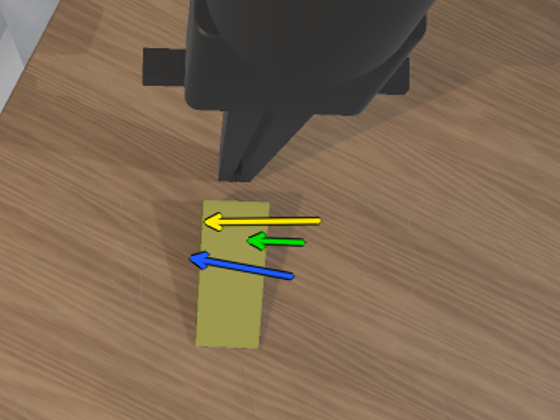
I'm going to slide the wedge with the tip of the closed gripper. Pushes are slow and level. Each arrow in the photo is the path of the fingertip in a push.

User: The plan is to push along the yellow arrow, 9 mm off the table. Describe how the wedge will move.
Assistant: It slides, and turns counterclockwise by about 45° (seen from above).
